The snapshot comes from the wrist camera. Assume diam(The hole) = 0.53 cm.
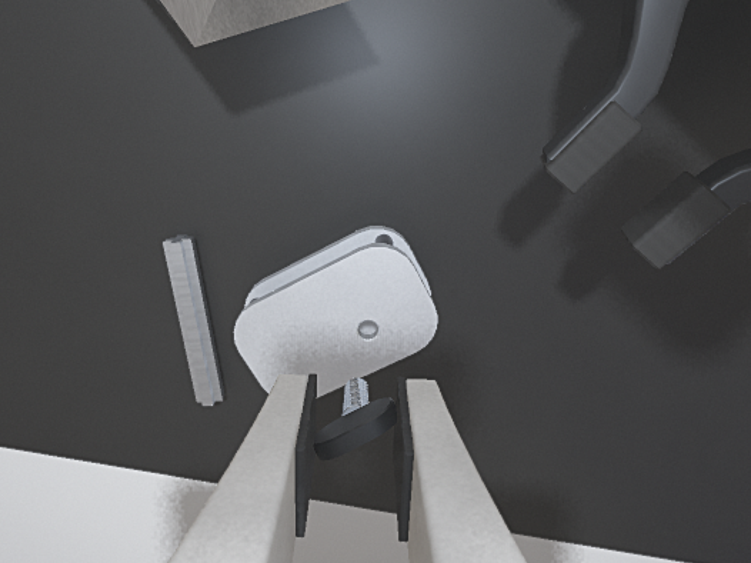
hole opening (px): (368,330)
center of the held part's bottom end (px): (356,388)
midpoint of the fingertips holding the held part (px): (355,413)
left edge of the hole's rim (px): (357,330)
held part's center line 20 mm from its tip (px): (355,415)
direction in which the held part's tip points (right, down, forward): [0.03, -0.06, 1.00]
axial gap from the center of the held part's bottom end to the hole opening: 30.3 mm
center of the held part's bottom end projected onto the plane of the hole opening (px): (357,327)

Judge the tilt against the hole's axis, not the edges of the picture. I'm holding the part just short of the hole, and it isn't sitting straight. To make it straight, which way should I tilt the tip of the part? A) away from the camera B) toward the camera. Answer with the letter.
B

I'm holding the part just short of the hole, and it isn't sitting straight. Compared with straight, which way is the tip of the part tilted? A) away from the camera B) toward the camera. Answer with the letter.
A

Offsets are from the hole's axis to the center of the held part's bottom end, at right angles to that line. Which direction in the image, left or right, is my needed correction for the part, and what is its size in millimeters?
Right, 2.8 mm

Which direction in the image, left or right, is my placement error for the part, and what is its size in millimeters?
Left, 2.8 mm

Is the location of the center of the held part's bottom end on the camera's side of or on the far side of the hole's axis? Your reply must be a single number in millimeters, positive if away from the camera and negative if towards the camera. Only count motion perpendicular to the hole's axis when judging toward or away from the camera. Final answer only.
-0.9
